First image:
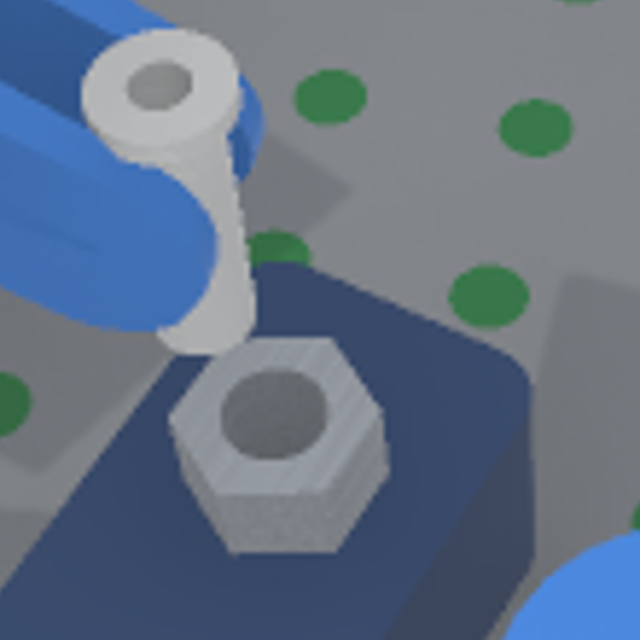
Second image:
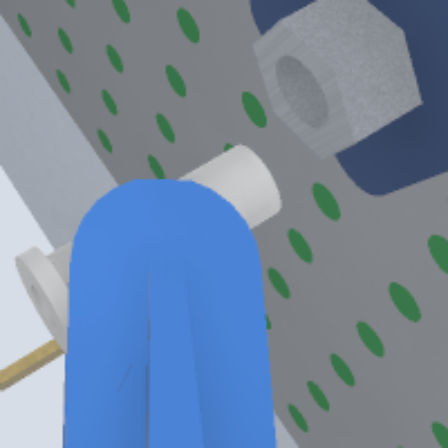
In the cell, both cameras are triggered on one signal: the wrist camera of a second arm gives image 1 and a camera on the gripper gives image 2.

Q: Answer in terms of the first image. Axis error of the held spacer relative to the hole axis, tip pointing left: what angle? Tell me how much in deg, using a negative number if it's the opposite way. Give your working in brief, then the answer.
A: Tip at (204, 313)
20 mm back along its center line: (170, 143)
If it were straight, that would be at (168, 147)
The difference has a component of 3.3 px right
At about 14.08 px/mm, that's 3.3 / 14.08 = 0.2 mm
Its rear end leans asin(0.2 / 20) = 1° that way, so its tip points left
Answer: 1
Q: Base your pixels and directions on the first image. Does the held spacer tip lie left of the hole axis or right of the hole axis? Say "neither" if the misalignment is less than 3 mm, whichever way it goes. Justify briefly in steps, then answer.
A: Tip at (204, 313), hole at (274, 414)
Gap along the axis ≈ 9.4 mm
Pushed straight in, it lands at (220, 382)
Its miss has a component of 46.0 px left
Scale that way ≈ 12.37 px/mm
Offset = 46.0 / 12.37 = 3.7 mm
Answer: Left
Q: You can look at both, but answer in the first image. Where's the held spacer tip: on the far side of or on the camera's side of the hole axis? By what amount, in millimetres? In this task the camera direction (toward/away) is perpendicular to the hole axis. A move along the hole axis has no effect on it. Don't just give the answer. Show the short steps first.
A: The first image: tip at (204, 313), hole at (274, 414)
The second image: tip at (256, 179), hole at (301, 92)
Let g be the gap along the axis, d the offset away from the first image's camera, and s the offset to the right in the first image
s ≈ -3.7 mm
In the first image it looks 8.7 mm out along the axis: 0.56 g + 0.83 d + 0.02 s = 8.7
In the second image it looks 8.6 mm out along the axis: 0.89 g + 0.32 d + 0.32 s = 8.6
Solving: g = 9.5 mm, d = 4.2 mm
Answer: Far side, 4.2 mm
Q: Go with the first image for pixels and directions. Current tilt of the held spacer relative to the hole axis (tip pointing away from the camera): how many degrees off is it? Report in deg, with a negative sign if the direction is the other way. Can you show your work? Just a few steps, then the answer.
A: If it were straight, the held spacer would be seen about 37° from end-on
It's seen about 38° from end-on
Its rear end leans 38 - 37 = 1° away from the camera, so its tip points towards the camera
Answer: -1
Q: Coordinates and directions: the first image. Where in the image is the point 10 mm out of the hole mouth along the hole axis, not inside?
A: (259, 342)
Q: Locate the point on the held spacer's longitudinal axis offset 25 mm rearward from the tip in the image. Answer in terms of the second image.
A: (51, 301)
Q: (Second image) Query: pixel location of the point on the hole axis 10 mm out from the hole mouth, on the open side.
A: (226, 134)
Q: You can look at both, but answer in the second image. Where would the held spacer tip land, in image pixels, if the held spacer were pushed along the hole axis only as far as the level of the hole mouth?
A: (326, 137)
